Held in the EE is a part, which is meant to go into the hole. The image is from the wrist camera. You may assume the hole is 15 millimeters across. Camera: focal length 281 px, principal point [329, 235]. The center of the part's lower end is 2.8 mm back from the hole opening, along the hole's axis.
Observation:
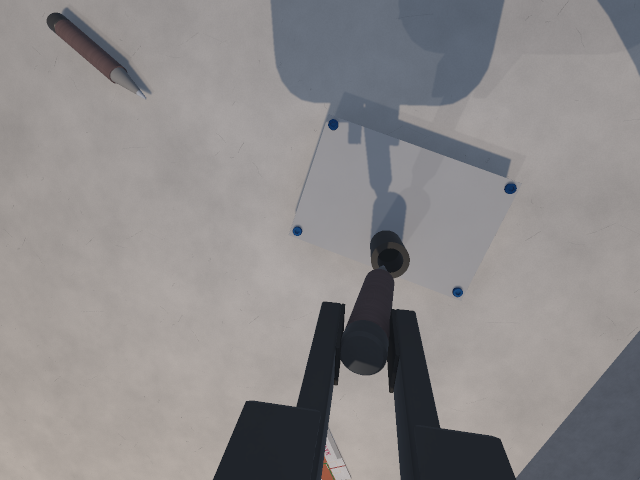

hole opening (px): [390, 260]
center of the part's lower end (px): [383, 266]
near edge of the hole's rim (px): [387, 248]
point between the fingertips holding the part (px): [366, 324]
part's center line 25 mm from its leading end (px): [379, 281]
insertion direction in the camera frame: [0.12, -0.20, 0.97]
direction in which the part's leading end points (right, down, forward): [0.25, -0.19, 0.95]
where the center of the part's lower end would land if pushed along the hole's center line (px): [383, 265]
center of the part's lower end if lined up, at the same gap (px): [390, 262]

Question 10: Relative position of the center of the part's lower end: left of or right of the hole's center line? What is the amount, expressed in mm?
5 mm left

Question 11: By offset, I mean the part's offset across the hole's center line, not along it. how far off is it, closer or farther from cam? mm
farther, 2 mm

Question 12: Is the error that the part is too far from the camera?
Yes

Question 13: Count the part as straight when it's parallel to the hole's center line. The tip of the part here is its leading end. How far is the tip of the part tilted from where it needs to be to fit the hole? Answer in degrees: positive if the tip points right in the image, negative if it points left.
+7°

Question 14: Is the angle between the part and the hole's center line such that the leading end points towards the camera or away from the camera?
away
